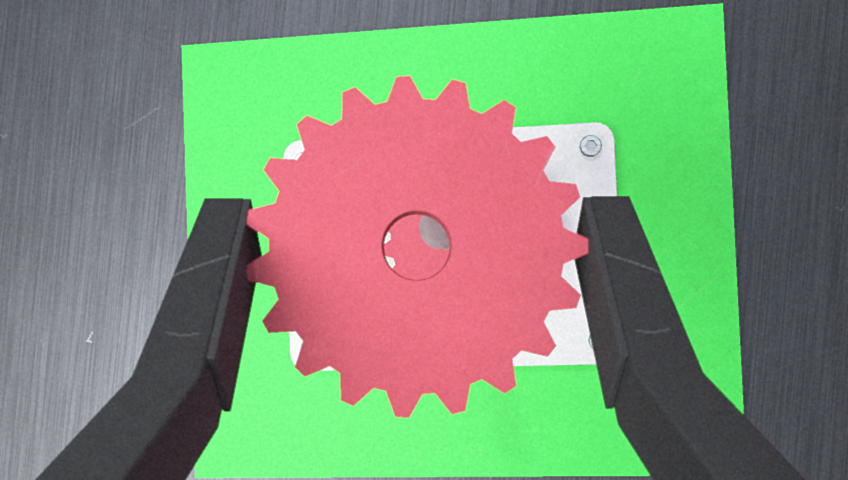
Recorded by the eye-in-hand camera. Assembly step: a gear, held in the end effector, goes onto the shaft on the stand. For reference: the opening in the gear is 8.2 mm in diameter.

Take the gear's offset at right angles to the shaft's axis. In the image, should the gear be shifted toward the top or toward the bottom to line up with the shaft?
Toward the top
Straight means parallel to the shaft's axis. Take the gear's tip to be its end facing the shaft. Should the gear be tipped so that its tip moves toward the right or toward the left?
Its tip should move toward the right.
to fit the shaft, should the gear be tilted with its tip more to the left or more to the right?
right
